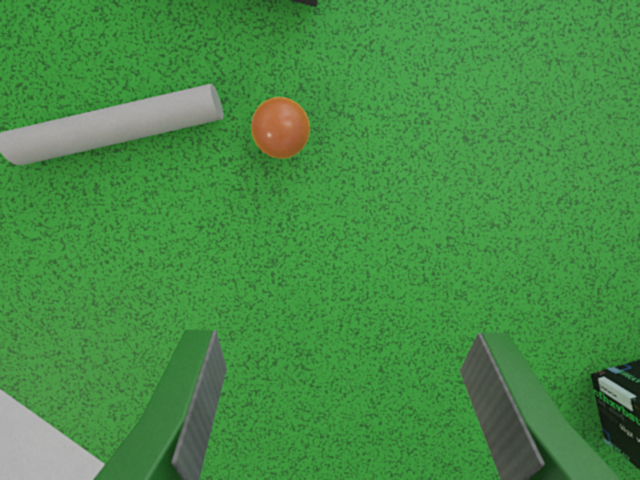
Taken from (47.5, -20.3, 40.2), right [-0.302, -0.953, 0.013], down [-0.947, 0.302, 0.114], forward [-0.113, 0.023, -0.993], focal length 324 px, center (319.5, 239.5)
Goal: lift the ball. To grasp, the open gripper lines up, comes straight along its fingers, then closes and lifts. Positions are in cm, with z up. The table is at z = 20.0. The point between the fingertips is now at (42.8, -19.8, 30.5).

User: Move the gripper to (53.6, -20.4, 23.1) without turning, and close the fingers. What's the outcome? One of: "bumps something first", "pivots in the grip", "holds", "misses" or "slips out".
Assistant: slips out

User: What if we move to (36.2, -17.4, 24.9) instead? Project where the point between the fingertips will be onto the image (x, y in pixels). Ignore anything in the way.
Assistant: (329, 432)

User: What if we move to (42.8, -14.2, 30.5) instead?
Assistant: (177, 402)

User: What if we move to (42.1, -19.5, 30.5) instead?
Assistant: (342, 376)

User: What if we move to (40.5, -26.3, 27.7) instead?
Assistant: (510, 323)

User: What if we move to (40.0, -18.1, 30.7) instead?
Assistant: (321, 449)

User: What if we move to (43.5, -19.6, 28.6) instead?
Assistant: (331, 312)

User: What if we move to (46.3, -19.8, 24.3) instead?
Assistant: (313, 229)
